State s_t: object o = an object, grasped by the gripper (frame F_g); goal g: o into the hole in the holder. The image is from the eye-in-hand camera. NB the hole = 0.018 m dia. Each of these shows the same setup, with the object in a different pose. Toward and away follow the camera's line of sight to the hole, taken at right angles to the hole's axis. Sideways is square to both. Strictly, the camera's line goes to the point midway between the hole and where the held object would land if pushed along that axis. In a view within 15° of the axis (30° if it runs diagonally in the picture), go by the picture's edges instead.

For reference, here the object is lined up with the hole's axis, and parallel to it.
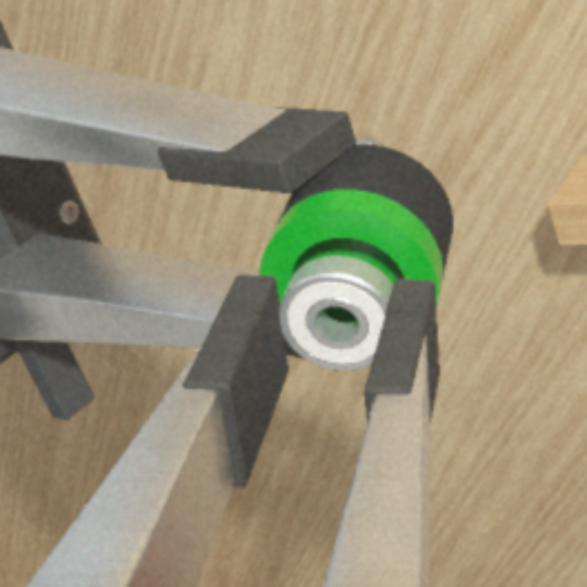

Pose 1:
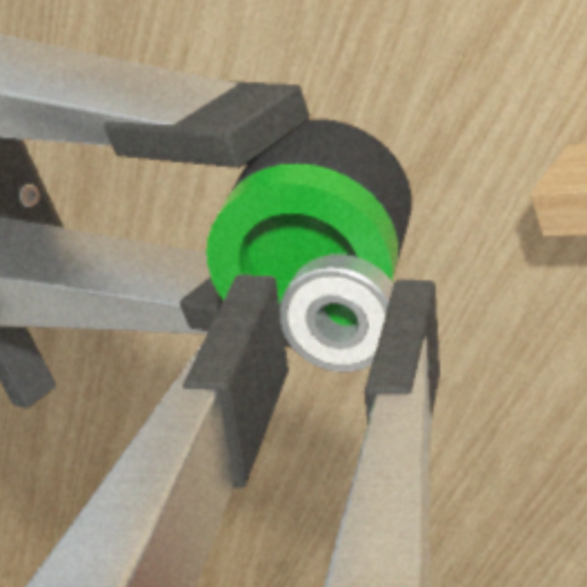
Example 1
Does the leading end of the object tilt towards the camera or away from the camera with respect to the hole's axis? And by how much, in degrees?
Away, 5°
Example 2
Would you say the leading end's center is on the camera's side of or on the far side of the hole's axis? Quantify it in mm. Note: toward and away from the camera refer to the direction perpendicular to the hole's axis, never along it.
Far side, 3.3 mm
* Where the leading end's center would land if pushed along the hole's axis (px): (346, 302)

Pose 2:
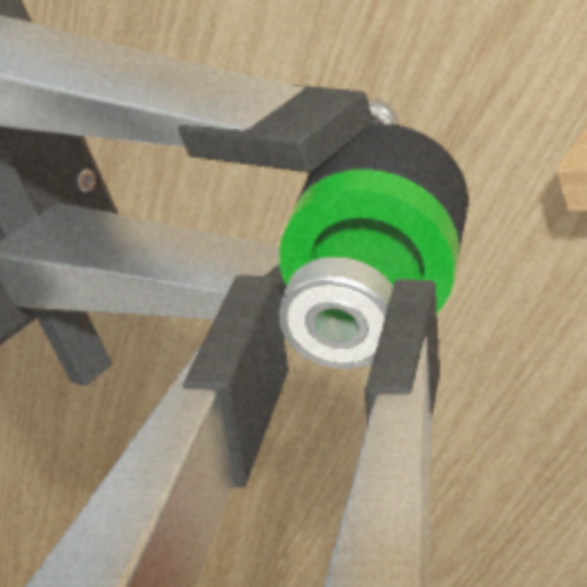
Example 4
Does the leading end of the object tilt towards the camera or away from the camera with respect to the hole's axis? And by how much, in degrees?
Towards, 2°
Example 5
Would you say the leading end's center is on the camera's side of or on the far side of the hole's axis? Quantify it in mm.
Far side, 1.0 mm
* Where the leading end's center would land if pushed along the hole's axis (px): (354, 268)

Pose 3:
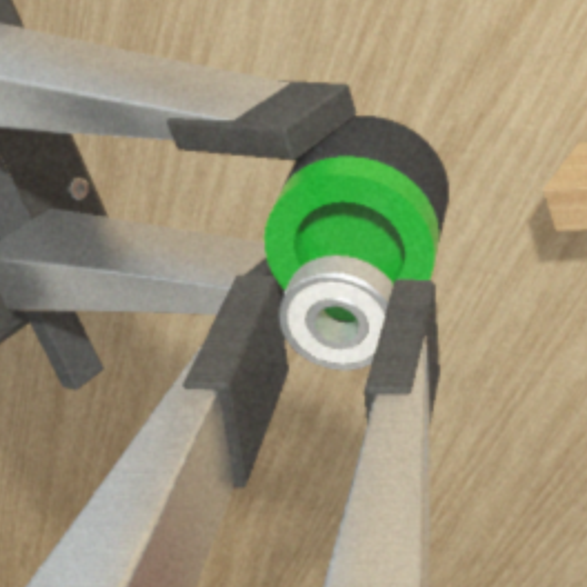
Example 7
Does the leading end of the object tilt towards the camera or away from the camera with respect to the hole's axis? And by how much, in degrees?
0°
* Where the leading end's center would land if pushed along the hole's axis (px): (361, 251)

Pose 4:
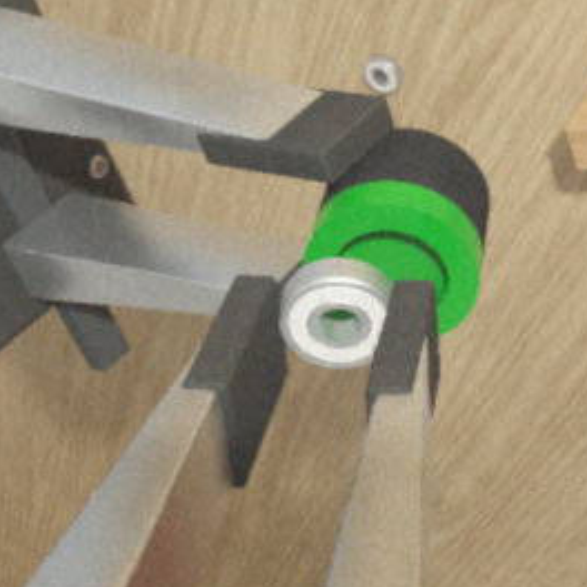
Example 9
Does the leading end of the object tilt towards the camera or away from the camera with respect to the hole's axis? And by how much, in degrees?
Away, 3°
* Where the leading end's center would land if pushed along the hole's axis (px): (349, 270)

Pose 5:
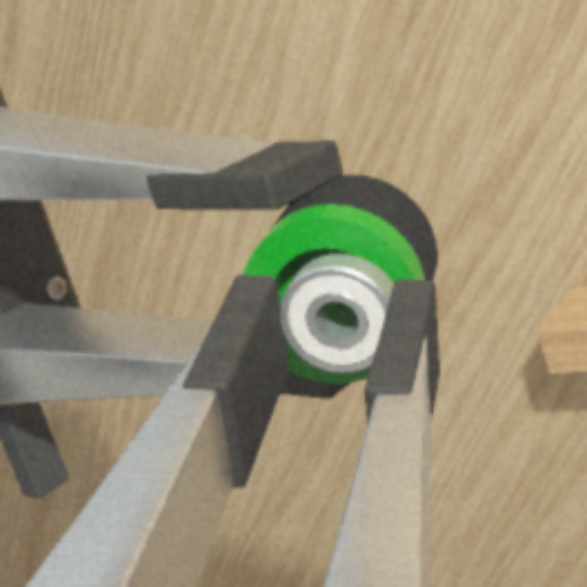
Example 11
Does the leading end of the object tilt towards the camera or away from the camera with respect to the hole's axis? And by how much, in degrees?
Towards, 2°
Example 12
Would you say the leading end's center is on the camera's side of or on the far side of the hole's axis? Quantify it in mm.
Camera's side, 1.8 mm
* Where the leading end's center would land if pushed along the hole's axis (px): (348, 300)

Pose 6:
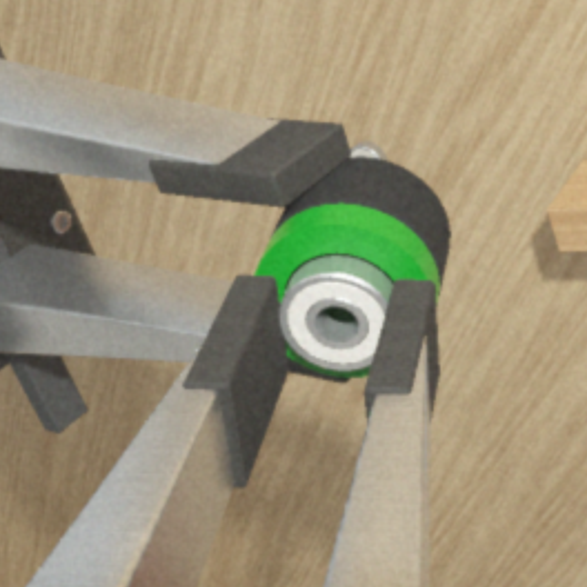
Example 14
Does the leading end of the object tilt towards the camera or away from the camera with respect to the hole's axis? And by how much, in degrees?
0°
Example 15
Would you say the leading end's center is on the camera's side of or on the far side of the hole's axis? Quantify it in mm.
0.0 mm
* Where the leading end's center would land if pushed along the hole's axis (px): (343, 304)

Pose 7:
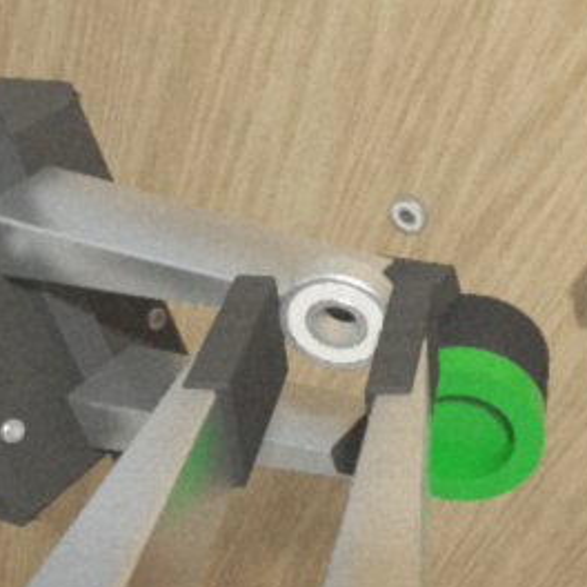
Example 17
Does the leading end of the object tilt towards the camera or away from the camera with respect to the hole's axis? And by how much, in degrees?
Towards, 2°
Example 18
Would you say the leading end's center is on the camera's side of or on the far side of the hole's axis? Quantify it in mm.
Camera's side, 21.1 mm
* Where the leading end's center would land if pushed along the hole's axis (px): (344, 302)
